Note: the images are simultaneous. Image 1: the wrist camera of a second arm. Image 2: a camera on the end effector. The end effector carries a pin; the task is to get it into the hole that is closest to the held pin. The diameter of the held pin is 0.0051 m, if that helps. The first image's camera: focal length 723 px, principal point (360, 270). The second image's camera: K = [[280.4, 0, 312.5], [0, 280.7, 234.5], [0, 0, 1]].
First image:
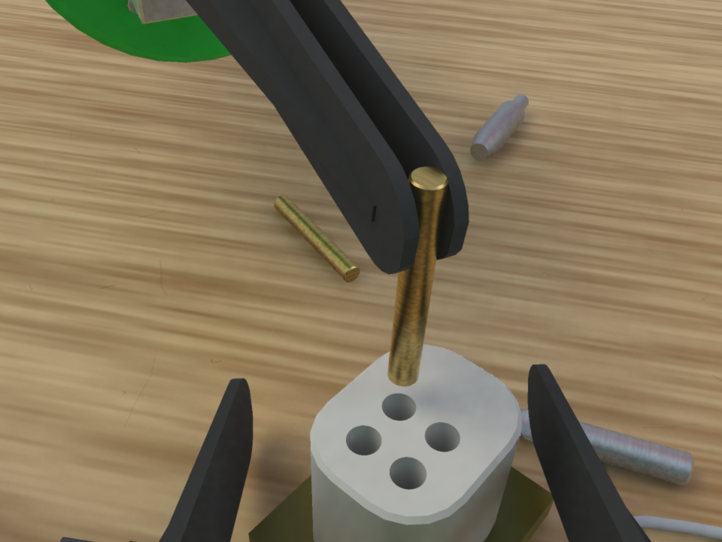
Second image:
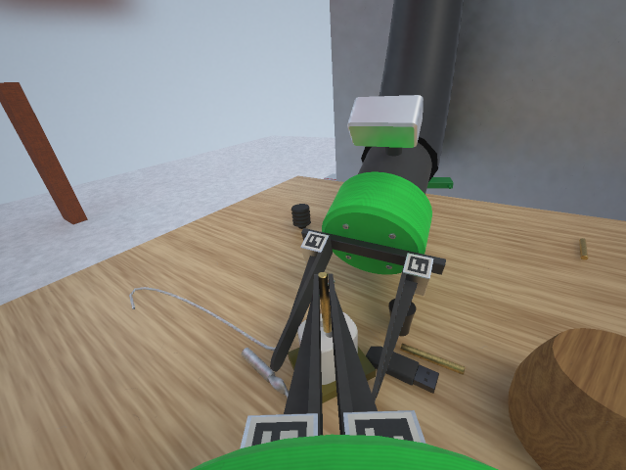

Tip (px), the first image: (402, 375)
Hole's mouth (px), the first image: (398, 406)
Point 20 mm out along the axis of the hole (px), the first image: (407, 321)
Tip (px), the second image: (327, 329)
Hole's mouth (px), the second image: (330, 333)
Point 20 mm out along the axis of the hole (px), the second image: (328, 307)
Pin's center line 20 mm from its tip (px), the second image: (325, 302)
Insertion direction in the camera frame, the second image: [0.08, 0.88, 0.47]
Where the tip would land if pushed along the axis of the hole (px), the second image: (328, 336)
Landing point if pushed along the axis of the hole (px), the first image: (400, 396)
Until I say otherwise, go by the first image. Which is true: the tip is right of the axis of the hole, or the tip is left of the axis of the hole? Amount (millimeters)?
Right, 0.1 mm
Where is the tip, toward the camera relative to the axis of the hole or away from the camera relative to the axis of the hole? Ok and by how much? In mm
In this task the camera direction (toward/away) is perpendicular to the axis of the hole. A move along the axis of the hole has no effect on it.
Away, 2.3 mm
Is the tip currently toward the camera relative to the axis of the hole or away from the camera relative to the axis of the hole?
Away
